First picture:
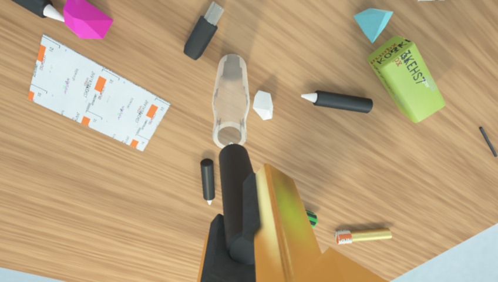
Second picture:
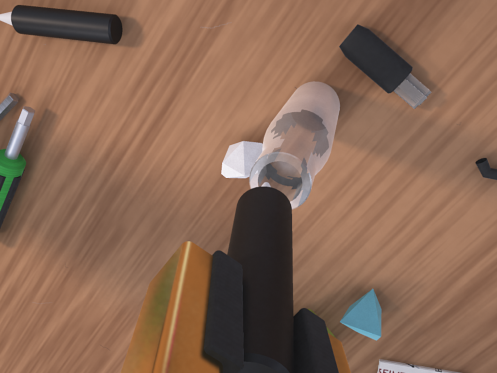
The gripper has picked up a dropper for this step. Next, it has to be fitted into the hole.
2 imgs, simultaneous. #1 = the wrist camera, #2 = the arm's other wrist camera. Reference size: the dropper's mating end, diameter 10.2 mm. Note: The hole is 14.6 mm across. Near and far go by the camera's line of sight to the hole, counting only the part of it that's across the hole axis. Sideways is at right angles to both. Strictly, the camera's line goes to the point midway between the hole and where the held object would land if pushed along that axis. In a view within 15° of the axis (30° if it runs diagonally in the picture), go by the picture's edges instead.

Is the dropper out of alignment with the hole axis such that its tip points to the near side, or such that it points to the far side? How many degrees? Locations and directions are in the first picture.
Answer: Far side, 9.1°
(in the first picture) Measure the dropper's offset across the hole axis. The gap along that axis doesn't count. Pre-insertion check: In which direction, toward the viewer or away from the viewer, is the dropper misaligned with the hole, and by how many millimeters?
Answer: Away from the viewer, 4 mm
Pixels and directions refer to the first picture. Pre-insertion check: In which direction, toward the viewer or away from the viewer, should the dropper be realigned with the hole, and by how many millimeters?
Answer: Toward the viewer, 4 mm
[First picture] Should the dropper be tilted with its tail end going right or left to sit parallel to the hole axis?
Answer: Left
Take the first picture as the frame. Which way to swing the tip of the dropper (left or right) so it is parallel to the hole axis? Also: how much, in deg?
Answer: Right, 5.7°
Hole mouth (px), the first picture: (229, 136)
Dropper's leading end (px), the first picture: (231, 143)
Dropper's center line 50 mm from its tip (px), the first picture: (241, 196)
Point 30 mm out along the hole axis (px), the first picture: (228, 170)
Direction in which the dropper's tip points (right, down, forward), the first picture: [-0.15, -0.44, 0.89]
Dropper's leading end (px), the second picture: (266, 184)
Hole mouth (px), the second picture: (279, 182)
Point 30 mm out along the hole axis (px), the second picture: (261, 222)
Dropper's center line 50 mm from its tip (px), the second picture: (257, 287)
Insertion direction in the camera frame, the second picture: [0.22, -0.36, 0.91]
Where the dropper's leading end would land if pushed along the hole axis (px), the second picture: (267, 183)
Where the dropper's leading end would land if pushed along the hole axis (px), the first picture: (231, 142)
